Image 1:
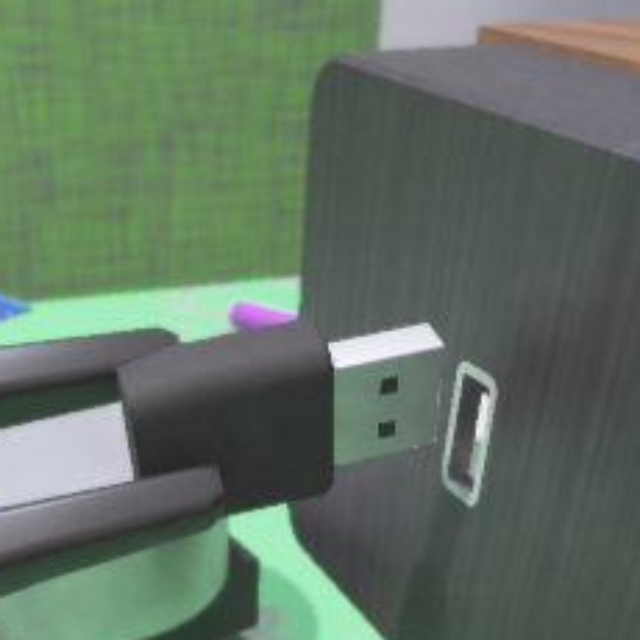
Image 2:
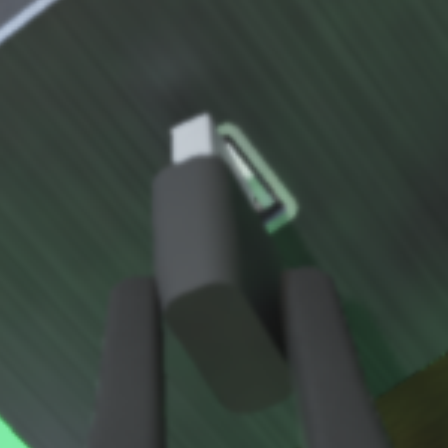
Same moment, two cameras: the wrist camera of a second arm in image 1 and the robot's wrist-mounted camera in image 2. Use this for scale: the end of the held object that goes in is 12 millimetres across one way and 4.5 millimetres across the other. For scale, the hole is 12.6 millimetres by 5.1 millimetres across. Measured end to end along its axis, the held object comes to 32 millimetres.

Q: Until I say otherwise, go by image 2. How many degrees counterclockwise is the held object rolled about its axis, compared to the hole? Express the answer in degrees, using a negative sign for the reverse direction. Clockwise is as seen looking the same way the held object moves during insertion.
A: -9

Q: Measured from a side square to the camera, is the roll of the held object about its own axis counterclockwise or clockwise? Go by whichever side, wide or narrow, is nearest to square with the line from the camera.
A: counterclockwise

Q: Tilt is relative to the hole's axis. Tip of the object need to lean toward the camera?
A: No

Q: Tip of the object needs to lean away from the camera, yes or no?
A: Yes

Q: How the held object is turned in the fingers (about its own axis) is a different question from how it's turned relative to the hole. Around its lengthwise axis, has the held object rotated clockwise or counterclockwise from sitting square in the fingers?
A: counterclockwise

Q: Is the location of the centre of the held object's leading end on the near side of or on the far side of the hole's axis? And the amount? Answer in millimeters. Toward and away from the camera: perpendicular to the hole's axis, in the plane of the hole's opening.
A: near side, 6 mm

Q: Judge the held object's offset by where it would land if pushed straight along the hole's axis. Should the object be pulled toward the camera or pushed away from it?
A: pushed
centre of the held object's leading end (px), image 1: (432, 384)
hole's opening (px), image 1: (468, 435)
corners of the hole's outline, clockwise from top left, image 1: (464, 370), (491, 388), (471, 497), (447, 477)
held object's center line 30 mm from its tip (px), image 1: (150, 445)
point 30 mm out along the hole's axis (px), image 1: (212, 482)
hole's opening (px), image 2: (241, 183)
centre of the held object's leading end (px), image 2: (213, 160)
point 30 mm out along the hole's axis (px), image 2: (280, 303)
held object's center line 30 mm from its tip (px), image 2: (230, 337)
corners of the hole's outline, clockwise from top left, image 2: (192, 156), (227, 131), (289, 209), (254, 233)
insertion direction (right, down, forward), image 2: [-0.05, -0.40, 0.91]
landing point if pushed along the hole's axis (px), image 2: (208, 143)
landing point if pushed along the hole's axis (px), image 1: (477, 377)

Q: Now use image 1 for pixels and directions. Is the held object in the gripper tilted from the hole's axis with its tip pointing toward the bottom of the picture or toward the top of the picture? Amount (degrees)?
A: up, 2 degrees

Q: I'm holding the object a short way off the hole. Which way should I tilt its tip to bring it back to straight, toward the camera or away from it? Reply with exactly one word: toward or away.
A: away

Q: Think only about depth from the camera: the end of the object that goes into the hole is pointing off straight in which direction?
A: Toward the camera
